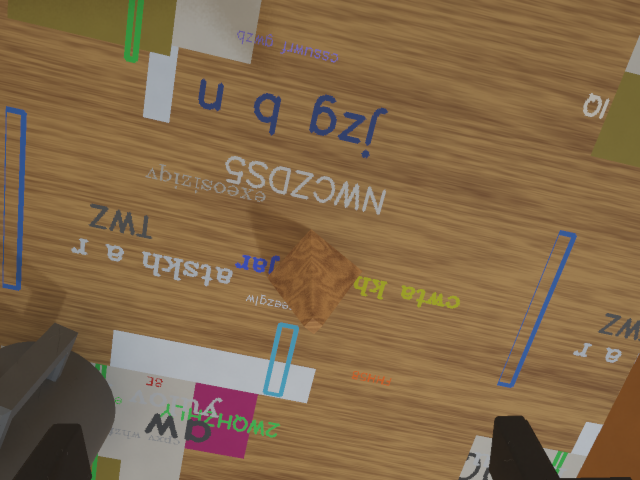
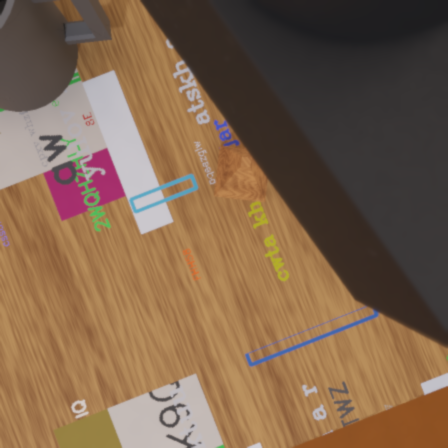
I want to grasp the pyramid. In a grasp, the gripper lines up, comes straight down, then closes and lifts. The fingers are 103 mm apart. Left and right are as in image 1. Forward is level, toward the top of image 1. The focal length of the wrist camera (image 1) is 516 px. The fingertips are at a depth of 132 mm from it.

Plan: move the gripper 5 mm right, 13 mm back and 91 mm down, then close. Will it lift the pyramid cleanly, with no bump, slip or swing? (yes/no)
yes

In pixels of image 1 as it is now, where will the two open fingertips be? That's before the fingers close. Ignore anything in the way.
[193, 320] and [433, 316]

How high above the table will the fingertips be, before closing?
46 mm

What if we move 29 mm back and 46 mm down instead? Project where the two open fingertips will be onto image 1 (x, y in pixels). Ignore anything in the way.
[154, 422] and [441, 417]

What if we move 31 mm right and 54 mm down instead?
[239, 340] and [531, 335]

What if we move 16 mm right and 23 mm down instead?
[173, 394] and [519, 388]

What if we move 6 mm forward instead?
[84, 432] and [493, 424]

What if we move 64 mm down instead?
[160, 325] and [437, 320]

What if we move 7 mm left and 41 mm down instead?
[118, 361] and [431, 355]

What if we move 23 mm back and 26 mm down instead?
[132, 450] and [457, 444]
